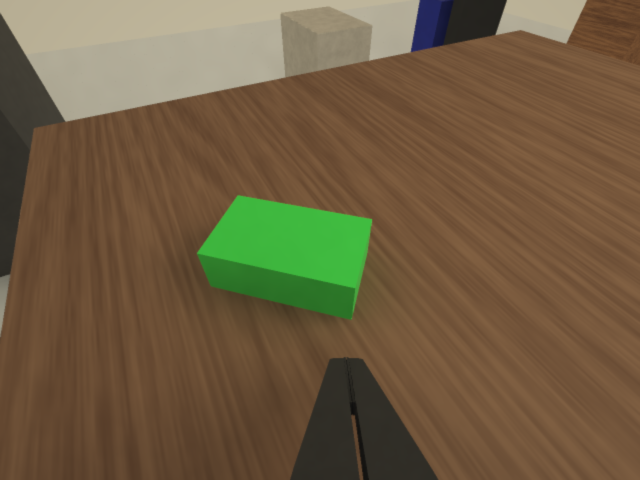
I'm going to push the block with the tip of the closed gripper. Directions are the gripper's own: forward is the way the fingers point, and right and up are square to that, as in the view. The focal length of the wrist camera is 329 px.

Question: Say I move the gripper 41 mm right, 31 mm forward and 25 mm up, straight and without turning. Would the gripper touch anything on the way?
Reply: No.

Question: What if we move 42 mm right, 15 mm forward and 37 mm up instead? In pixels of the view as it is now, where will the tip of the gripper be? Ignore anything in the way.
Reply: (433, 273)

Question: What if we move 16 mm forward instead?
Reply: (343, 346)

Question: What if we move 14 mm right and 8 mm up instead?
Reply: (377, 346)
